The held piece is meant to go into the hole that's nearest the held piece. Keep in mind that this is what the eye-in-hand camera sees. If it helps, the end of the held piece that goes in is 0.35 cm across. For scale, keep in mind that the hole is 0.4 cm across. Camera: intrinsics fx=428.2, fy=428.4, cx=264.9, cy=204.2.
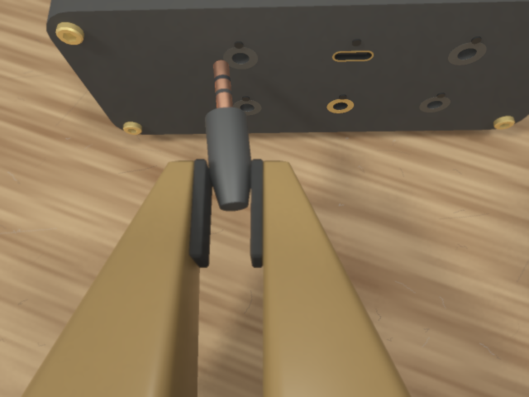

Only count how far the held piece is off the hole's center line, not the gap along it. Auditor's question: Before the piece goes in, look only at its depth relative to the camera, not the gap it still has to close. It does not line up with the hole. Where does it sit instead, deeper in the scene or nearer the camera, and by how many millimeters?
Nearer the camera, 1.4 mm
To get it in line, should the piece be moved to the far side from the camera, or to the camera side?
To the far side from the camera, 1.4 mm.
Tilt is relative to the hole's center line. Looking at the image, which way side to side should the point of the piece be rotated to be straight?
Right
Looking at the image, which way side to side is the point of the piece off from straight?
Left
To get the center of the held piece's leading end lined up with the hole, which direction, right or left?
right
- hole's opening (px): [240, 58]
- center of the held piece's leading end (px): [220, 63]
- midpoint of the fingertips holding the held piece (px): [230, 169]
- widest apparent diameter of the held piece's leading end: 11 px
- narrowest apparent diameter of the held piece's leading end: 7 px
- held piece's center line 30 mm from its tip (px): [232, 187]
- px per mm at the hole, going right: 4.3
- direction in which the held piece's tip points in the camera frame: [-0.11, -0.94, 0.31]
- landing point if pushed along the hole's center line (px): [221, 53]
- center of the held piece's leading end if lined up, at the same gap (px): [240, 68]
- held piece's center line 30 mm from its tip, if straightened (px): [215, 188]
